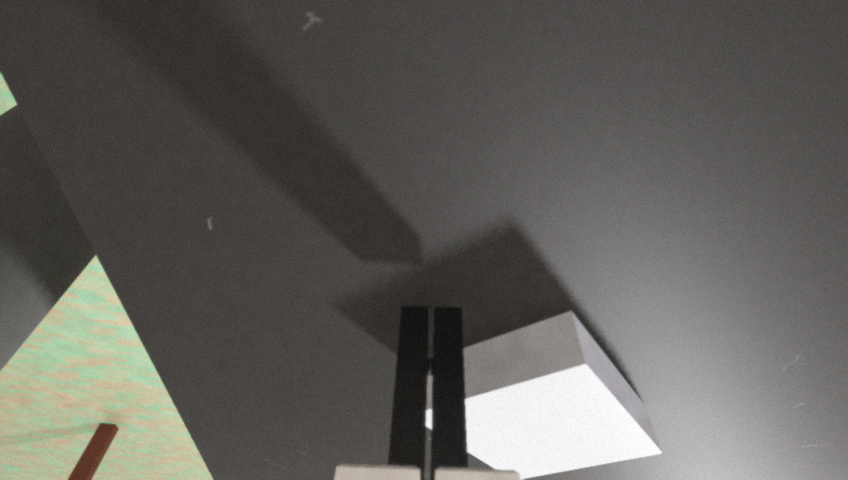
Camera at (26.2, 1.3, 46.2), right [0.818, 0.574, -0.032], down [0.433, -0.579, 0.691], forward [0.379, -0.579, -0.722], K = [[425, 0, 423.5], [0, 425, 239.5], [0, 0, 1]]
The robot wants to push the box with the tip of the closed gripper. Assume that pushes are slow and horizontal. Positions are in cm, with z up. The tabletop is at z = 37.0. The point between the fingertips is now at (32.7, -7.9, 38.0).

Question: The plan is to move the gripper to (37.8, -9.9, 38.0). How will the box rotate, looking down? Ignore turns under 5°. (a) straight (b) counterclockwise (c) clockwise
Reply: a
